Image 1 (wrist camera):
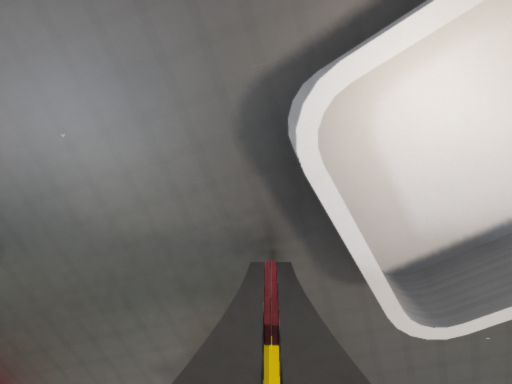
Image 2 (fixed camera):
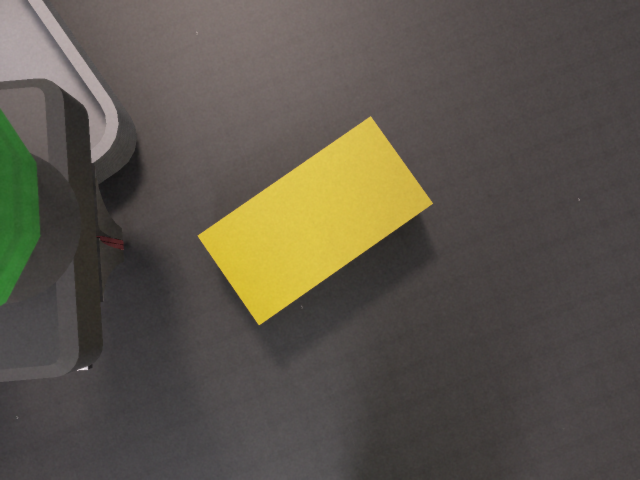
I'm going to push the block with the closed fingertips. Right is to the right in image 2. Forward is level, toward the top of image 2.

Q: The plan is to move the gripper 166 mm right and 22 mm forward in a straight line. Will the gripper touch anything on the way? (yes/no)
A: yes
